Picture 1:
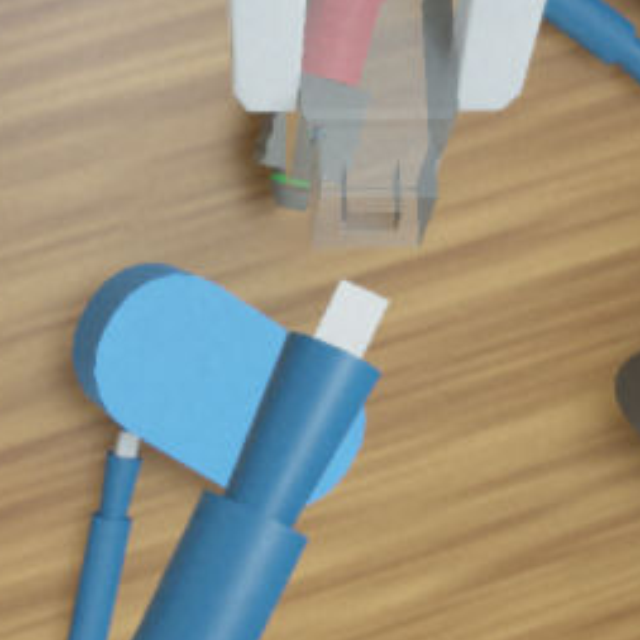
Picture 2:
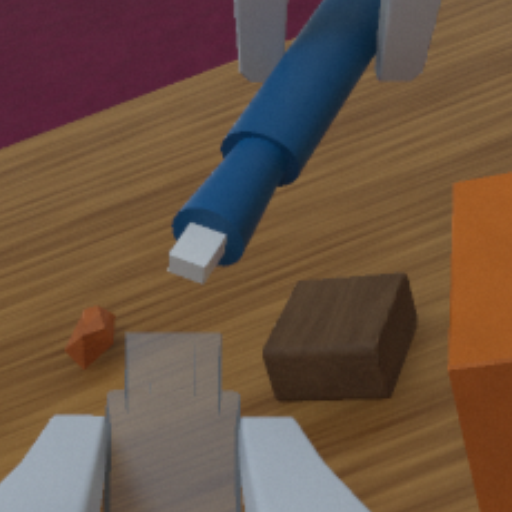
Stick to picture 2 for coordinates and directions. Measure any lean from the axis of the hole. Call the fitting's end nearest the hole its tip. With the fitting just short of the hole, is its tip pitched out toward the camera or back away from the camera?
Out toward the camera
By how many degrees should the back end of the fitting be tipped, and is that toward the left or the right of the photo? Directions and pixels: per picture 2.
24.9°, toward the left.
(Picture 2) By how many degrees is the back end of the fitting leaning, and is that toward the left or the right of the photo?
24.9°, toward the right.
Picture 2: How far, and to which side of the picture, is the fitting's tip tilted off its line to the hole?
24.9° to the left
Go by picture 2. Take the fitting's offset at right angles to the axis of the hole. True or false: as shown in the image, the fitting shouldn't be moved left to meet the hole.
False
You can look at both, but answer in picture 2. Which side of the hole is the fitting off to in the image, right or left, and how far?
Right, 1.2 mm
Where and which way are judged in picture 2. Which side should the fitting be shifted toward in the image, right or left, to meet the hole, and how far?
Left, 1.2 mm
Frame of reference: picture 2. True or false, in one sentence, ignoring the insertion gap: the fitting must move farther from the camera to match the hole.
True, it must move farther from the camera.
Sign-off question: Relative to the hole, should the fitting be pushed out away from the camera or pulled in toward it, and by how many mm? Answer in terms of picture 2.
Out away from the camera, 2.1 mm
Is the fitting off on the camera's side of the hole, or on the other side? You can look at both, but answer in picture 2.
the camera's side
